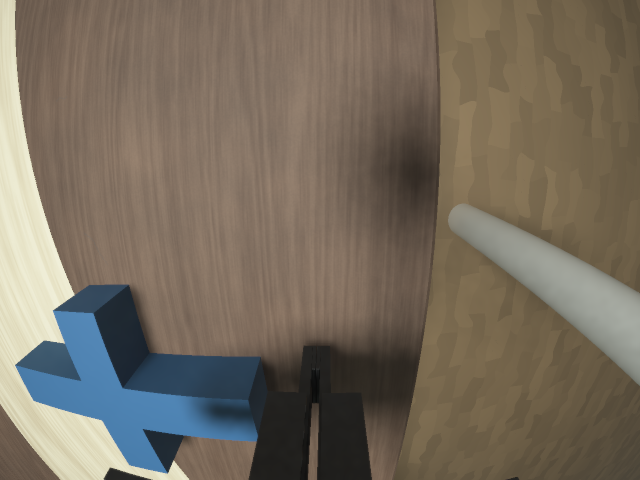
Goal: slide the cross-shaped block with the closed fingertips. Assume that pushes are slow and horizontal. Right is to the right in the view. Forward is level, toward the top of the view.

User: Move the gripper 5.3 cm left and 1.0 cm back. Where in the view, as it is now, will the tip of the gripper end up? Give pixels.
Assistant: [212, 373]

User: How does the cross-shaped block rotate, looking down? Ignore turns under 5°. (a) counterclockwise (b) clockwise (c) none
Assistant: c

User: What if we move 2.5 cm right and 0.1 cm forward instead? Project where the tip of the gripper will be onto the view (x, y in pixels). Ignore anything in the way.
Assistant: [370, 362]
